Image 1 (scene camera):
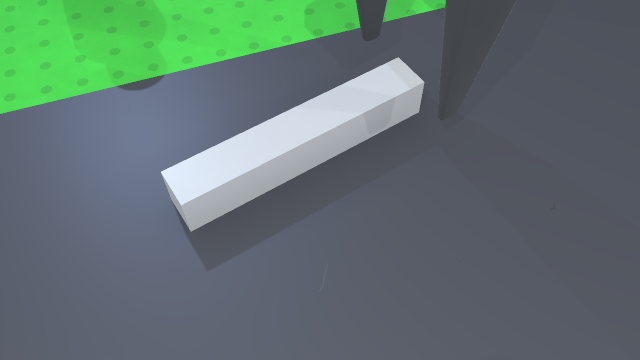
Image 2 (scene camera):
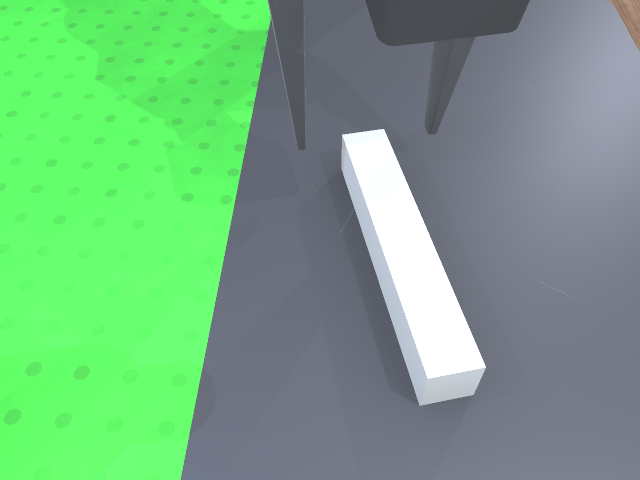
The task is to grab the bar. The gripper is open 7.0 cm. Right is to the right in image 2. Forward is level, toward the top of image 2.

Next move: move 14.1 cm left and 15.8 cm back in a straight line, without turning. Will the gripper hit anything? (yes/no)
yes
